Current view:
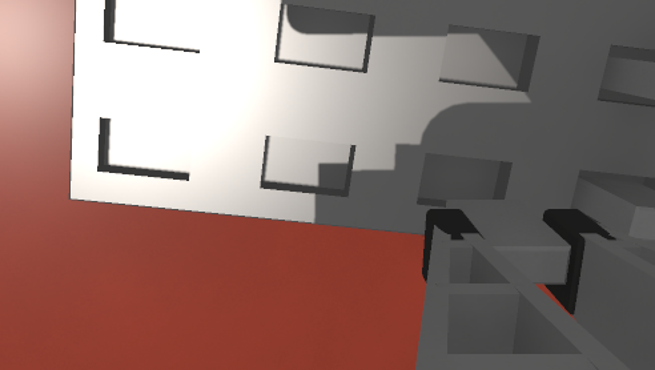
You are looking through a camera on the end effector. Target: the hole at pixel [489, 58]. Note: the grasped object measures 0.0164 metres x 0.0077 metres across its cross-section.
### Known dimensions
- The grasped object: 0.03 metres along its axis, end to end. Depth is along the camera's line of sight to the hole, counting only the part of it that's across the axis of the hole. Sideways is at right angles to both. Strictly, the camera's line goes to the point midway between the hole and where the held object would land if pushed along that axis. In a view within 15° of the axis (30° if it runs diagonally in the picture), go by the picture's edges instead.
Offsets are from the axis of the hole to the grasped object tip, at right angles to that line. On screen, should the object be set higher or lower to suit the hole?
higher

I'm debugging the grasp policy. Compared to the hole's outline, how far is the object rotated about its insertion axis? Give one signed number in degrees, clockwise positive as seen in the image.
-7°

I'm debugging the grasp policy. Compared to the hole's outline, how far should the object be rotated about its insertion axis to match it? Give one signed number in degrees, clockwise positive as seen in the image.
7°

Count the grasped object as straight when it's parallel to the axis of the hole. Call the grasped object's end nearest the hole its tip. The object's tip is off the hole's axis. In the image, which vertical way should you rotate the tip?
Down

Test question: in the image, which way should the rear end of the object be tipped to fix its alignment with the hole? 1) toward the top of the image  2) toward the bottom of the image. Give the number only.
1

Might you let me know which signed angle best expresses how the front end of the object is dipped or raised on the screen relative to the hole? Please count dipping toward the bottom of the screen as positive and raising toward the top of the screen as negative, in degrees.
-3°
